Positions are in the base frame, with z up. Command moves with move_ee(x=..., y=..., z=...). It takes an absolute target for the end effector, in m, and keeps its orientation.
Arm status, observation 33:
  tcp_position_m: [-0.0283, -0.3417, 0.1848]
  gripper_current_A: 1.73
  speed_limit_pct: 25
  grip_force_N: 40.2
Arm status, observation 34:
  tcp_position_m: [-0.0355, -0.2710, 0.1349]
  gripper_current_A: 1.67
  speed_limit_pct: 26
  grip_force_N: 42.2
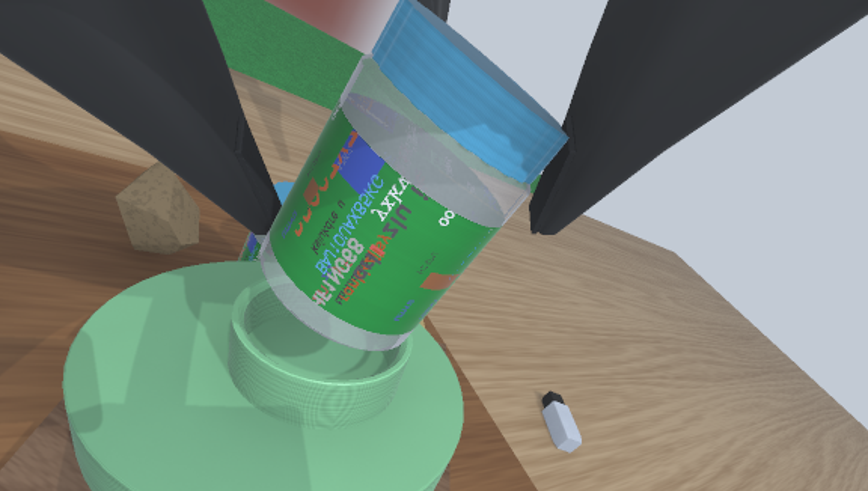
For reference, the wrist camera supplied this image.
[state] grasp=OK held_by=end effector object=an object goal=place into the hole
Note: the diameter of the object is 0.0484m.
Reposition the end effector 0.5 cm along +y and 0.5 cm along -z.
move_ee(x=-0.0355, y=-0.2660, z=0.1299)
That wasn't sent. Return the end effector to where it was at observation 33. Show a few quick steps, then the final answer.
Now at [-0.0355, -0.2710, 0.1349]
Move by [0.0072, -0.0707, 0.0499]
x: -0.0355 + 0.0072 = -0.0283
y: -0.2710 - 0.0707 = -0.3417
z: 0.1349 + 0.0499 = 0.1848
Answer: move_ee(x=-0.0283, y=-0.3417, z=0.1848)
